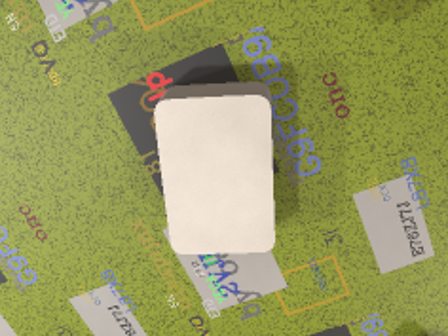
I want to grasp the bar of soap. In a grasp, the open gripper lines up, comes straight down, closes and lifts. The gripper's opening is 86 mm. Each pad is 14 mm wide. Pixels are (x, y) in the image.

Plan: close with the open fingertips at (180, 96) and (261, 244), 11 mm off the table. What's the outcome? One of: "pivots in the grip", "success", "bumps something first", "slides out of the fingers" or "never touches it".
bumps something first
